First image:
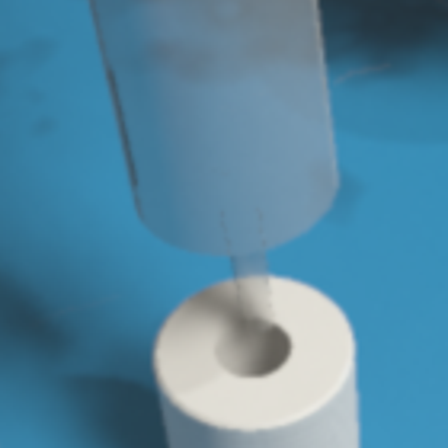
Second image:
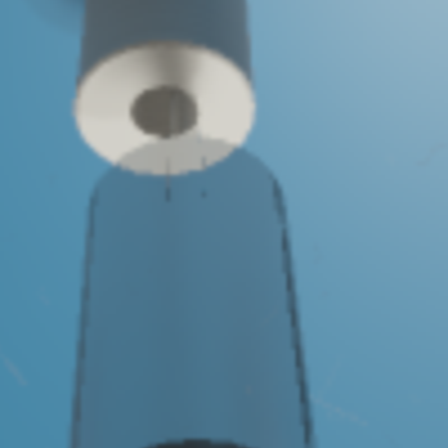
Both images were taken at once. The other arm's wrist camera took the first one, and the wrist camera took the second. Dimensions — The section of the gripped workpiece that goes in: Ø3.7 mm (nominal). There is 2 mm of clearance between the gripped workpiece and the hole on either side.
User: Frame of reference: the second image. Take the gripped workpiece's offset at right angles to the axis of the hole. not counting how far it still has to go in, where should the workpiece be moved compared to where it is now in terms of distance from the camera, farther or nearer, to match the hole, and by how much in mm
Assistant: farther, 2 mm

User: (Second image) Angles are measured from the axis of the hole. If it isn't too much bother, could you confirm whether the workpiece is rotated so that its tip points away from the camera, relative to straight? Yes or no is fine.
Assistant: Yes

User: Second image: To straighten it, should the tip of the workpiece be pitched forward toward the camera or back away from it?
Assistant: The tip should be pitched forward toward the camera.
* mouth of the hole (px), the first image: (253, 348)
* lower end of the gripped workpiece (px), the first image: (259, 321)
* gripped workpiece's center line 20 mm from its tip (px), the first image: (231, 161)
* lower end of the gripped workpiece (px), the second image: (184, 102)
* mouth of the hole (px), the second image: (164, 112)
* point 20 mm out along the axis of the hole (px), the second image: (161, 266)
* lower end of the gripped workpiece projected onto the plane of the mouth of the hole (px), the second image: (184, 97)
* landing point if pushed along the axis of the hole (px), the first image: (259, 325)

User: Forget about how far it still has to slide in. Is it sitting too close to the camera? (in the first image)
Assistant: No
